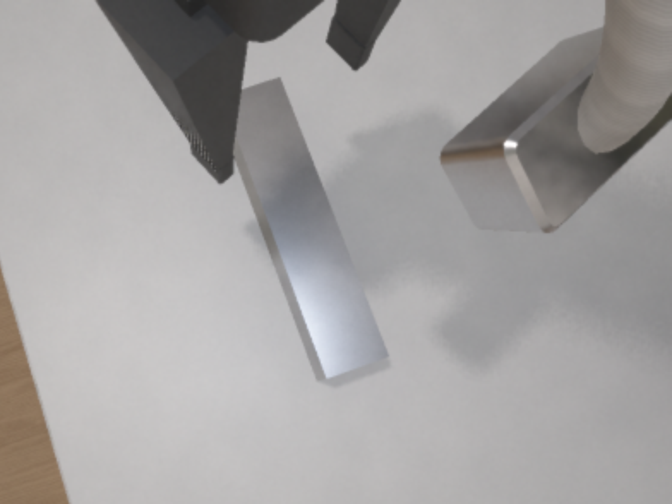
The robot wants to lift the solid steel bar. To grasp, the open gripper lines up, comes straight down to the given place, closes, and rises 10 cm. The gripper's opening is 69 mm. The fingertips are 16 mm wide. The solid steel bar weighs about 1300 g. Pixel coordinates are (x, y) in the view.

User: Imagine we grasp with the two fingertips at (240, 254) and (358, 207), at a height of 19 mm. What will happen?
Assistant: It's held firmly, and lifts cleanly.
